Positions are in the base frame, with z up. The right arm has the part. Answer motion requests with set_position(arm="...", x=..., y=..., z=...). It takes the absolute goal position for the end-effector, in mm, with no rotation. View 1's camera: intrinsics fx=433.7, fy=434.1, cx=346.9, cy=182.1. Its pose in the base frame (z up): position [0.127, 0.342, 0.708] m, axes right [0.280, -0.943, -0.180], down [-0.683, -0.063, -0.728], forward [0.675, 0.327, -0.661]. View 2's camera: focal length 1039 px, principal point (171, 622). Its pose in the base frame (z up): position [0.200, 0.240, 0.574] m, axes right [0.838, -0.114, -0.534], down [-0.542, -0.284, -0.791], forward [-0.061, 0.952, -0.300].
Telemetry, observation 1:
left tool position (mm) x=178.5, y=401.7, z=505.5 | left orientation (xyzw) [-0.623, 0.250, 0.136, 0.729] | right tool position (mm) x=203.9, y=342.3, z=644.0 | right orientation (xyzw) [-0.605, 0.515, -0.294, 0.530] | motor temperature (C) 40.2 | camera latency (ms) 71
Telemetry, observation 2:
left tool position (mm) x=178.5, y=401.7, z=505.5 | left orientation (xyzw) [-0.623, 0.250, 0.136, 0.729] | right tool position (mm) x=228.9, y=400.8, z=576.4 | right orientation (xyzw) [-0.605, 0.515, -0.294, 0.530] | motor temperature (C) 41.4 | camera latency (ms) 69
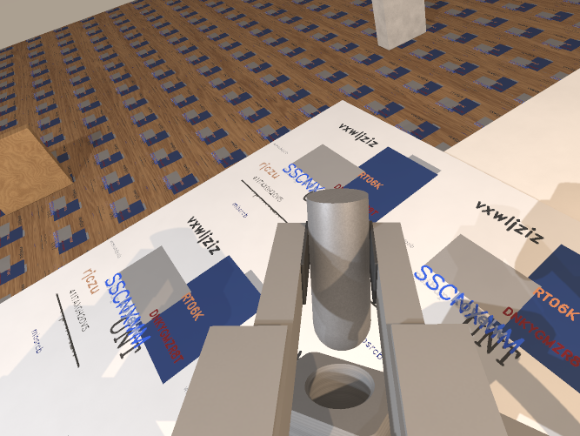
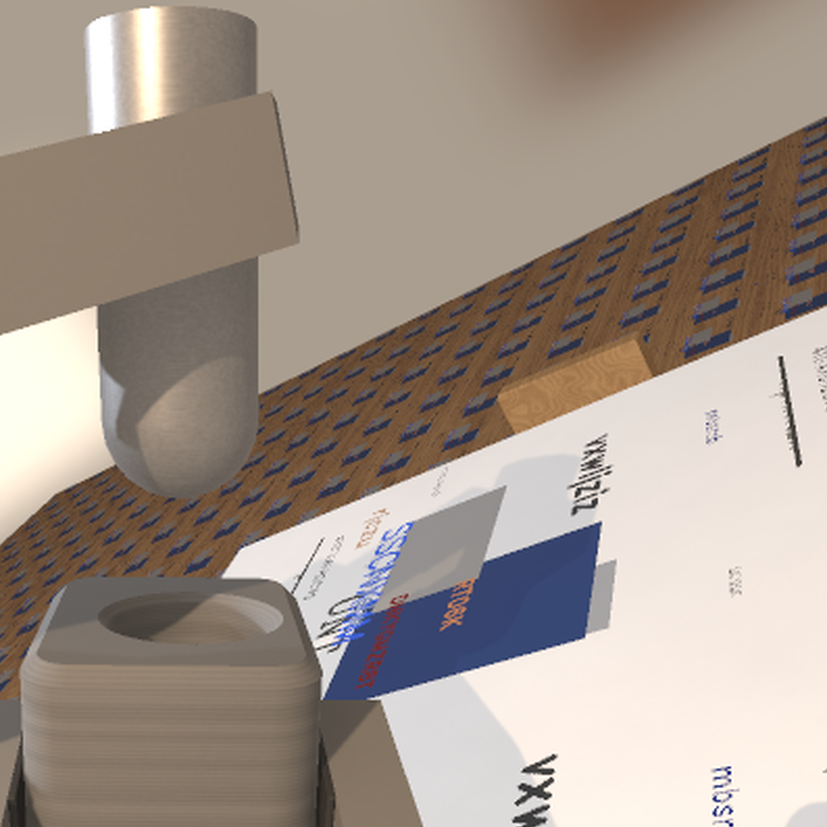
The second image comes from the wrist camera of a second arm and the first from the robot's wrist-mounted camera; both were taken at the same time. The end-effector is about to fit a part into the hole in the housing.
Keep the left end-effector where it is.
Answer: set_position(arm="left", x=178.5, y=401.7, z=505.5)
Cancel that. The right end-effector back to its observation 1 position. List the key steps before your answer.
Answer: Now at x=228.9, y=400.8, z=576.4
Move by x=-25.0, y=-58.5, z=67.6
x: 228.9 - 25.0 = 203.9
y: 400.8 - 58.5 = 342.3
z: 576.4 + 67.6 = 644.0
Answer: set_position(arm="right", x=203.9, y=342.3, z=644.0)
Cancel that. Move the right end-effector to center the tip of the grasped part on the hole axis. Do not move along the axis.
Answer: set_position(arm="right", x=230.4, y=403.0, z=575.4)
